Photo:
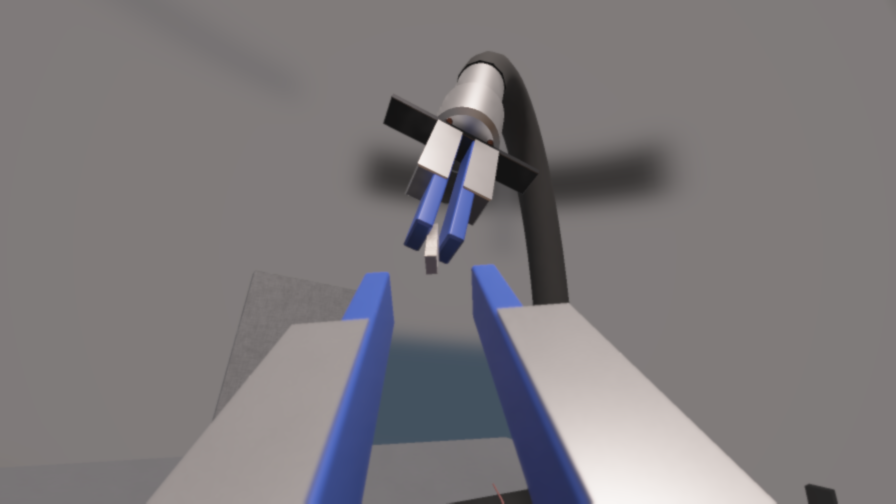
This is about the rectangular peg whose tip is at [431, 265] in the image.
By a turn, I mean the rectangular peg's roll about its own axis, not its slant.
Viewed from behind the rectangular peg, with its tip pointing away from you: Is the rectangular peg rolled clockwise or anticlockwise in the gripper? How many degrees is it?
clockwise, 29.2°

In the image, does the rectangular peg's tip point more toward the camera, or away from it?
toward

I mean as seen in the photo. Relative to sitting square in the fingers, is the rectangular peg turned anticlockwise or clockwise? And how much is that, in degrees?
anticlockwise, 29.2°

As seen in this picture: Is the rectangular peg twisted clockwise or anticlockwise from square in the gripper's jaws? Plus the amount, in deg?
anticlockwise, 29.2°

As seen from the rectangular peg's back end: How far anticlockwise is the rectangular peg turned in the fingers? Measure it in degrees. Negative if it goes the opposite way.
-29.2
